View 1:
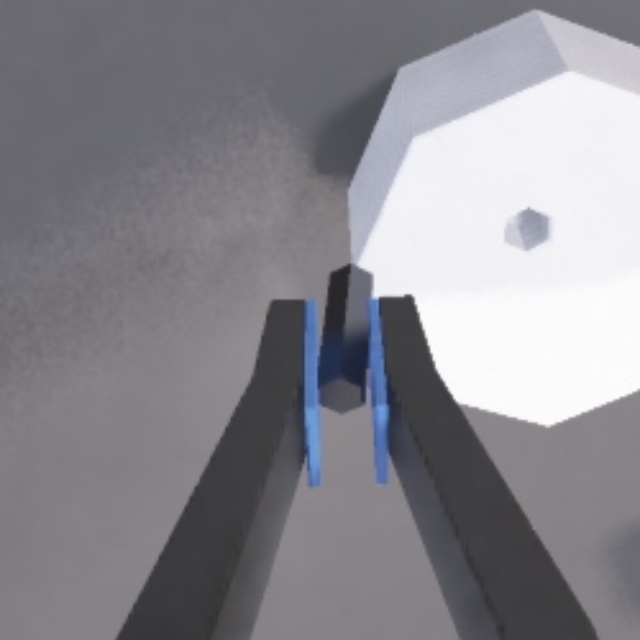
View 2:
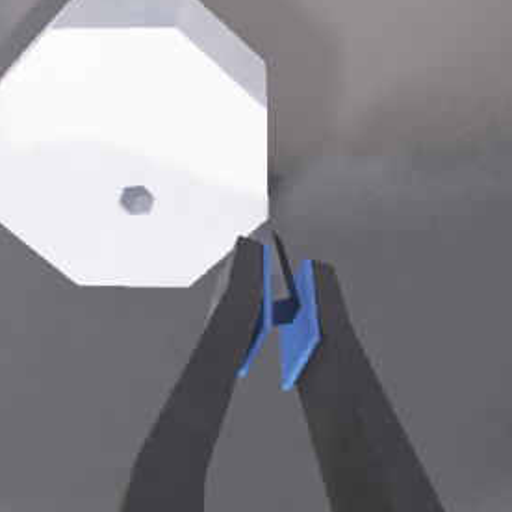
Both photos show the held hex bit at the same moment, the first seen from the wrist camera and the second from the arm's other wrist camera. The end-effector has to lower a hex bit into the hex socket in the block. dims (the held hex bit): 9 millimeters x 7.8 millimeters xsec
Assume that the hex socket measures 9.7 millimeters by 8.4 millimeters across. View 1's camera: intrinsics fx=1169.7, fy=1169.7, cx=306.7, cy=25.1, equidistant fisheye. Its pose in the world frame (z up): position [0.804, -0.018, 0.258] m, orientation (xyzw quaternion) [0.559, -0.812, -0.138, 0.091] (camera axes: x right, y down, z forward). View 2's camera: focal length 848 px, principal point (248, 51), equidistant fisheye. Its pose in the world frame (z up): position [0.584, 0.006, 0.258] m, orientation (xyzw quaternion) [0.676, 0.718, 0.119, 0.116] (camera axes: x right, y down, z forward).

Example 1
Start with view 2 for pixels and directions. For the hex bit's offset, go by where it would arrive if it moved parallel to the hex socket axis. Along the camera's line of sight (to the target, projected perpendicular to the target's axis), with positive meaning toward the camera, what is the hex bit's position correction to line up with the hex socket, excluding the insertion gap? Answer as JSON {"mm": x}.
{"mm": 3.9}
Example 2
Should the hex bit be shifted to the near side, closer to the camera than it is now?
Yes
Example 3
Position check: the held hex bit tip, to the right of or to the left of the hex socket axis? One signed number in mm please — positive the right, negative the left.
33.1
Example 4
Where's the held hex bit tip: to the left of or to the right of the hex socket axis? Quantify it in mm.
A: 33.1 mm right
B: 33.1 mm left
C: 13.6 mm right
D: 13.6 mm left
A
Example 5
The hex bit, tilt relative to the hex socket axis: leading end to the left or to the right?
Left
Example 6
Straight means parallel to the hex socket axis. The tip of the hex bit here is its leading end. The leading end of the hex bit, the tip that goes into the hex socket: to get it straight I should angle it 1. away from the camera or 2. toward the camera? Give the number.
2
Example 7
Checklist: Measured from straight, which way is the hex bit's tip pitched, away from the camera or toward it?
The tip is pitched 3° away from the camera.
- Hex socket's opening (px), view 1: (527, 232)
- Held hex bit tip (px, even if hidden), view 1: (352, 281)
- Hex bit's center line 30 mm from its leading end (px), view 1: (340, 391)
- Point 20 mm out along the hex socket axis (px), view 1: (546, 288)
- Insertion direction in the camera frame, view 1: [0.01, -0.33, 0.94]
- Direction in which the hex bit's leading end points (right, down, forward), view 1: [0.09, -0.41, 0.91]
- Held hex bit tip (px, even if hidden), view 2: (264, 243)
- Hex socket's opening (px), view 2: (137, 201)
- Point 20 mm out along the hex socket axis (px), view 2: (126, 243)
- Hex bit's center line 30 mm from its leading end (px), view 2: (280, 309)
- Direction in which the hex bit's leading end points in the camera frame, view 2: [-0.11, -0.28, 0.95]
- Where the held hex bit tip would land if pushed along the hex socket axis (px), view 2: (263, 229)
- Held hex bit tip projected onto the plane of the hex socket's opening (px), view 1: (351, 262)
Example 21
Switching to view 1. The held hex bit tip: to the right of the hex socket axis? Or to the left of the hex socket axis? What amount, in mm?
Left, 33.3 mm
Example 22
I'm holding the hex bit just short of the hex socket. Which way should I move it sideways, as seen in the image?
Right.
